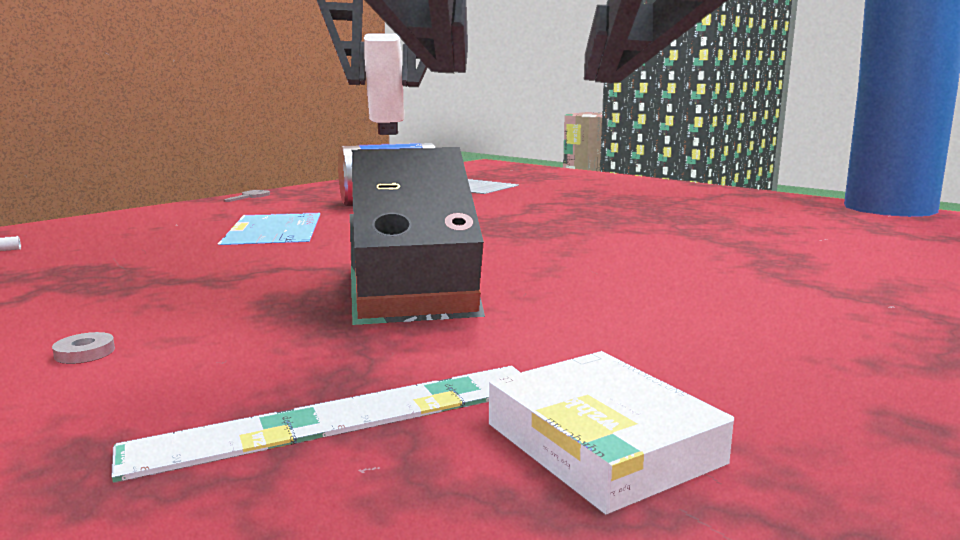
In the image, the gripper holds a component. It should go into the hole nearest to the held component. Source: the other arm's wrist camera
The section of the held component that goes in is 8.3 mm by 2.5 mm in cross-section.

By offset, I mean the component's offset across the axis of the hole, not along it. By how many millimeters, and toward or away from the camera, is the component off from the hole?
1.5 mm away from the camera.
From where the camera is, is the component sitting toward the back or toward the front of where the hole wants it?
back
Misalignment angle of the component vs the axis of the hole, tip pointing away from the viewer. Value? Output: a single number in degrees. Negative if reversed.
-3
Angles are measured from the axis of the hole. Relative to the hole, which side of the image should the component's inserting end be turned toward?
Left
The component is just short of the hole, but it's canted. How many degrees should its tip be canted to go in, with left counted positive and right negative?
+2°
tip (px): (388, 133)
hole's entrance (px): (388, 186)
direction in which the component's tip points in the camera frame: [-0.02, 0.79, 0.61]
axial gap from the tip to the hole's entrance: 24.9 mm
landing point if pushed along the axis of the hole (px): (389, 184)
